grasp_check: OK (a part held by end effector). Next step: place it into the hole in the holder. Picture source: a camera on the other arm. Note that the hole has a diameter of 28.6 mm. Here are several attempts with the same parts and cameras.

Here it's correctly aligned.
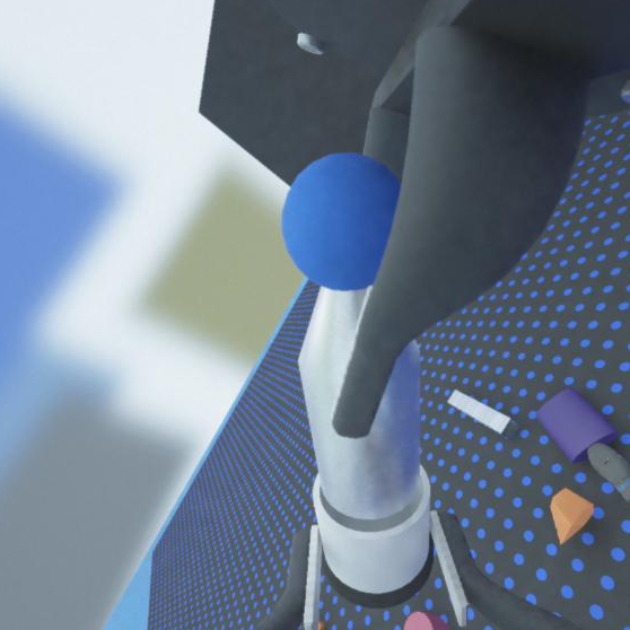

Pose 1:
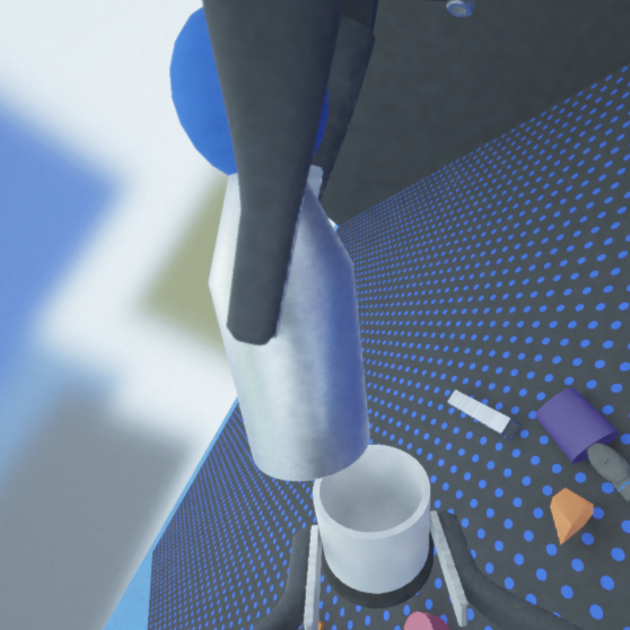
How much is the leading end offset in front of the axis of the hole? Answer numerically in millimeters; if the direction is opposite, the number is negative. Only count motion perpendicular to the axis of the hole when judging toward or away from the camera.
6
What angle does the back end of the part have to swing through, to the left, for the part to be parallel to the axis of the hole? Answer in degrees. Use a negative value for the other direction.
0
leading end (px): (312, 441)
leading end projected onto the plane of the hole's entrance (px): (325, 510)

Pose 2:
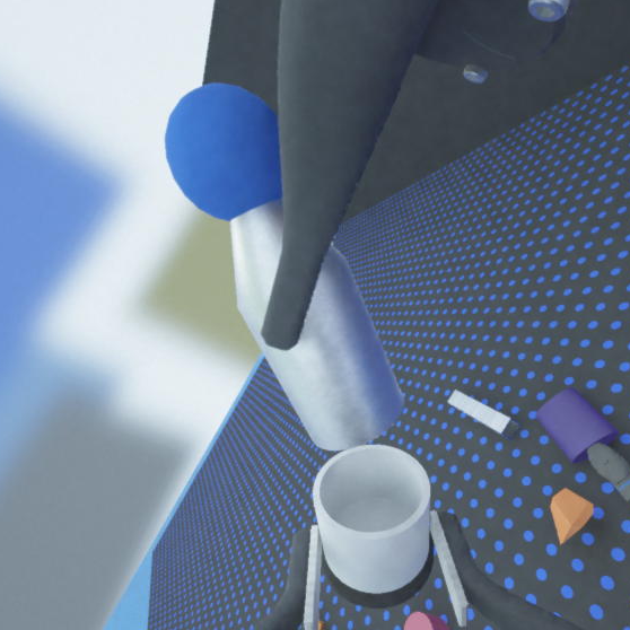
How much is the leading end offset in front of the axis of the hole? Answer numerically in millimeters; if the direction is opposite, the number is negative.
-6
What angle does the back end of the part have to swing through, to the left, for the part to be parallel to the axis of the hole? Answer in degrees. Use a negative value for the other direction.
-17
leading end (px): (357, 416)
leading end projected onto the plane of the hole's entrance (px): (362, 468)

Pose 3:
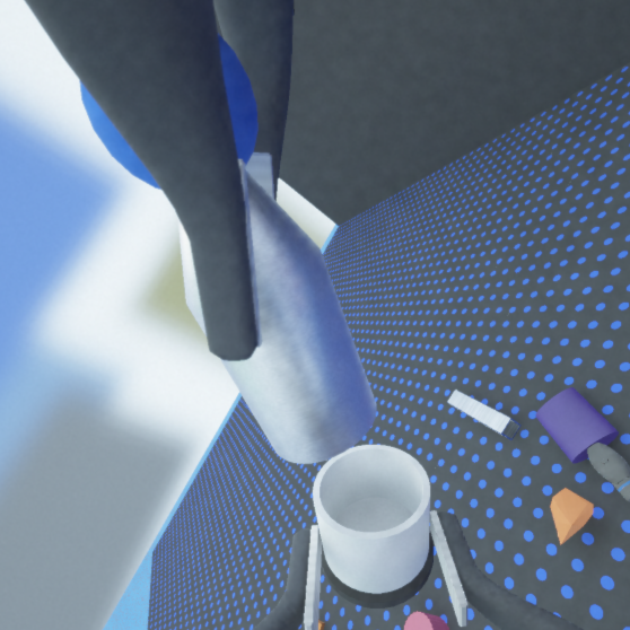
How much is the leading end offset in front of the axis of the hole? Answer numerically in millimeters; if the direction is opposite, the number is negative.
0
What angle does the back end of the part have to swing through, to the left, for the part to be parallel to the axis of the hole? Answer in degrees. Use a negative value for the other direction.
-13
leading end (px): (324, 420)
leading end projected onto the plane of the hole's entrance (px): (335, 490)

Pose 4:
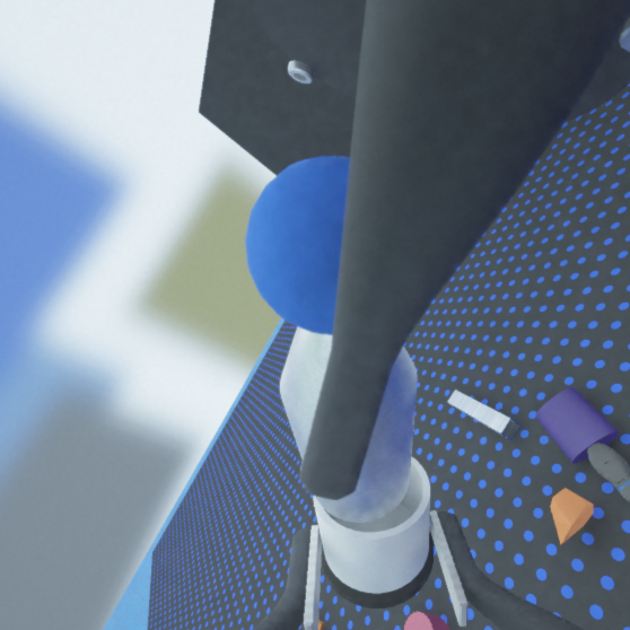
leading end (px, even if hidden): (360, 472)
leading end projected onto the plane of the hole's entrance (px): (361, 486)

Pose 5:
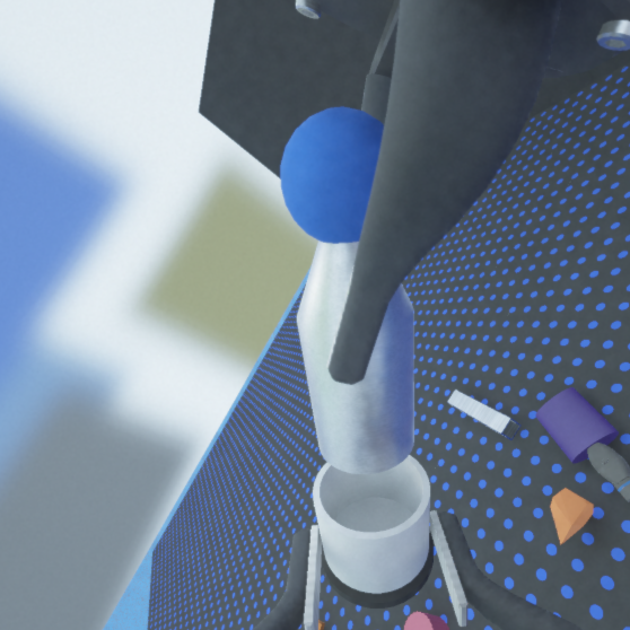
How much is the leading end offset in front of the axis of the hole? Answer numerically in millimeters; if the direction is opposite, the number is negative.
-8
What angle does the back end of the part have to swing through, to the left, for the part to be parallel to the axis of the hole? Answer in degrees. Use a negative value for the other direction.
0
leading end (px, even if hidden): (366, 439)
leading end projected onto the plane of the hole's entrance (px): (368, 465)

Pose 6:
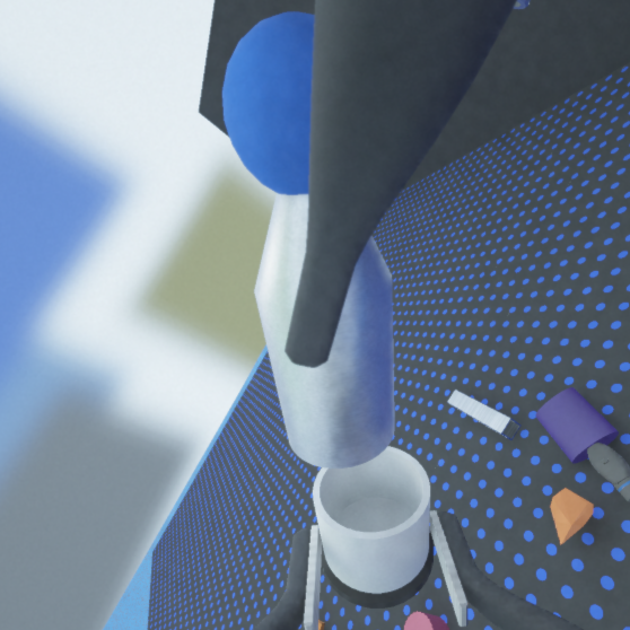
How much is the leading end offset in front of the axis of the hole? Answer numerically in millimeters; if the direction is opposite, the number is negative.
-1
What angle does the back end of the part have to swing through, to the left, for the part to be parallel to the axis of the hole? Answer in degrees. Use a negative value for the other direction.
1
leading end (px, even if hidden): (341, 428)
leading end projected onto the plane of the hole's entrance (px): (349, 484)
